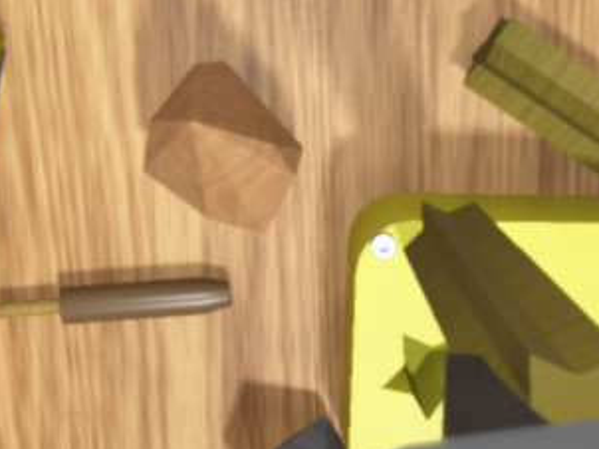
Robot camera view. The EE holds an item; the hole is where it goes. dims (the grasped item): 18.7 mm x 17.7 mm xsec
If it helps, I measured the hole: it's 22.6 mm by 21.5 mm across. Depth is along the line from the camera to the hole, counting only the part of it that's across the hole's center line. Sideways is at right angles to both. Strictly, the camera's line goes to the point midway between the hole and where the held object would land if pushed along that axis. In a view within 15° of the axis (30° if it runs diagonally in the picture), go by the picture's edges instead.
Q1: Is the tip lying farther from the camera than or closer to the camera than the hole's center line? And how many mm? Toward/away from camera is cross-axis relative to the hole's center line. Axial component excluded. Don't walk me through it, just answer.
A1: closer, 27.3 mm

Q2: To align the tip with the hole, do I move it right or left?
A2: left

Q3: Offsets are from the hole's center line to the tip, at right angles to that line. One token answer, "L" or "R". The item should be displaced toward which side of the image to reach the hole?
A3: L

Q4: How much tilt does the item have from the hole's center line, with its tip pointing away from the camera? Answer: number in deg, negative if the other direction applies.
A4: 1

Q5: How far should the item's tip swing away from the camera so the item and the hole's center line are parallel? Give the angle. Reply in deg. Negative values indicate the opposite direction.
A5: -1
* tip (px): (445, 237)
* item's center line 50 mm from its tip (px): (488, 298)
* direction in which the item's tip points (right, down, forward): [0.00, -0.26, 0.97]
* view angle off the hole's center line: 22°
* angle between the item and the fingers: 3°
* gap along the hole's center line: 0.4 mm
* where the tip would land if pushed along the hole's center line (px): (445, 236)
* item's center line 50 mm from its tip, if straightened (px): (490, 304)
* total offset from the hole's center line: 31.7 mm
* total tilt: 1°
